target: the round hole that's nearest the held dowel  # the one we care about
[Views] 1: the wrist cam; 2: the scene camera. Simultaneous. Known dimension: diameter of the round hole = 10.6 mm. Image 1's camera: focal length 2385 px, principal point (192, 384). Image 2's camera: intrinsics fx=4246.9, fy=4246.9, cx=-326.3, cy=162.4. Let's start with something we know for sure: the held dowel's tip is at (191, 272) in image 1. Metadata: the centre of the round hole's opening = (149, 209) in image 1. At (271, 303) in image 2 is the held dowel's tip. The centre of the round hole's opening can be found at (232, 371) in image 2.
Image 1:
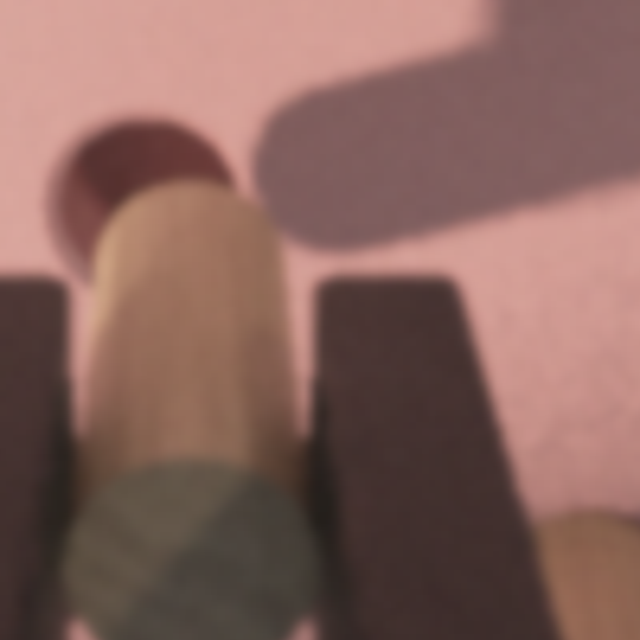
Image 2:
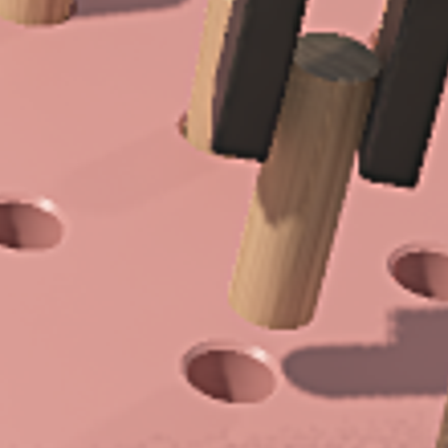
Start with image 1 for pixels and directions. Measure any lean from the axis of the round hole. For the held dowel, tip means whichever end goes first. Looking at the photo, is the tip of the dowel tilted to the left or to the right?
To the left.
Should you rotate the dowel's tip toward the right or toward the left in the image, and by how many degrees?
Toward the right, 3°
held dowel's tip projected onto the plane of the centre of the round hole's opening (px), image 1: (199, 208)
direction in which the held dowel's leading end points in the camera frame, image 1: [0.00, -0.39, 0.92]
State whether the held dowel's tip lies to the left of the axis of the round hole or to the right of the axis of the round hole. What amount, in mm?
right, 2.9 mm
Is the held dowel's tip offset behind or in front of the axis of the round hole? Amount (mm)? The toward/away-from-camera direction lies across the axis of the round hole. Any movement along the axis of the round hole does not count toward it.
in front, 0.5 mm
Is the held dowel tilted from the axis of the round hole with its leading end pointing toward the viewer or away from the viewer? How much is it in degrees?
away, 1°
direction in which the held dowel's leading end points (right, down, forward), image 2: [-0.12, 0.81, 0.57]
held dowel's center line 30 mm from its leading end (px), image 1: (191, 522)
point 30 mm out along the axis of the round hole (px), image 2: (273, 161)
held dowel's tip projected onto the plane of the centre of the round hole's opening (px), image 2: (257, 374)
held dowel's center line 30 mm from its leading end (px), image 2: (326, 90)
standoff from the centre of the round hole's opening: 10.4 mm
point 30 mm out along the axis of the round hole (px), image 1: (109, 423)
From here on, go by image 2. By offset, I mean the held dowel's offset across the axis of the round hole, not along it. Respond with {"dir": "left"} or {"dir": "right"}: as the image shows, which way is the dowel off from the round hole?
{"dir": "right"}
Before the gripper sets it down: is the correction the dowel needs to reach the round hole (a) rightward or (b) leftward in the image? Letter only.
b
